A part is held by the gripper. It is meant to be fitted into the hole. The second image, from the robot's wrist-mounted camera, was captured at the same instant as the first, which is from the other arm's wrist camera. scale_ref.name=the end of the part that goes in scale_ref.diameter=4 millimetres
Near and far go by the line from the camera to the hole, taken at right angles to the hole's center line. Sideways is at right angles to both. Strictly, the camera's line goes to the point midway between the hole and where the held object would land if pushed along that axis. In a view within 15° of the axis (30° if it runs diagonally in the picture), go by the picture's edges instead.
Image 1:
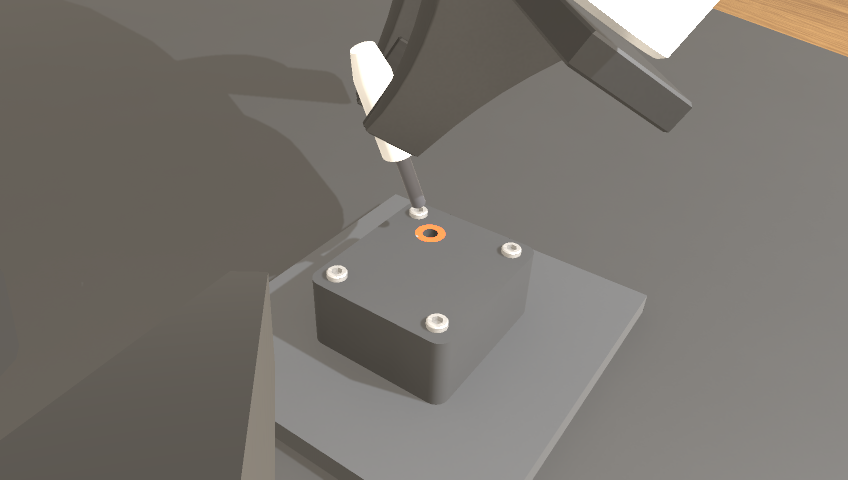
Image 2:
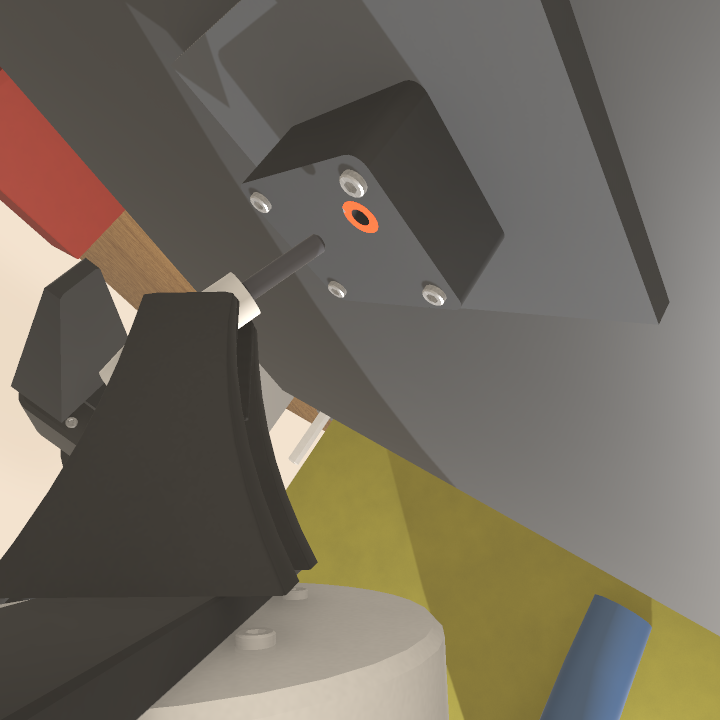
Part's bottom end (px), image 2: (320, 241)

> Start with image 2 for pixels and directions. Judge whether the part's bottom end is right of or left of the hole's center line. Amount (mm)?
3.3 mm left

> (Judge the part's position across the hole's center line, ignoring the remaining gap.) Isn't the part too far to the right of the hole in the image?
No
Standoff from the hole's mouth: 9.3 mm
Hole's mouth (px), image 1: (430, 233)
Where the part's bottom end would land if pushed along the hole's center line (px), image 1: (418, 233)
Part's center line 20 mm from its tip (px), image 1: (397, 144)

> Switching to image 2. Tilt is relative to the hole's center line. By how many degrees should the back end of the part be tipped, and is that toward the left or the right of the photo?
17°, toward the right.

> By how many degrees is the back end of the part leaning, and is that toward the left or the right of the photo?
17°, toward the left.

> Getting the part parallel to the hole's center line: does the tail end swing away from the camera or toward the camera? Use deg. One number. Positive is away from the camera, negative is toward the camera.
-7

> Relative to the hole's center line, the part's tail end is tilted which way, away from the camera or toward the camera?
Away
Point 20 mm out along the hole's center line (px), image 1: (433, 170)
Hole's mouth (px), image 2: (360, 217)
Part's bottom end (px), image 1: (419, 205)
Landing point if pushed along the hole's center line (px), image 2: (346, 208)
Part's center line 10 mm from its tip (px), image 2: (279, 269)
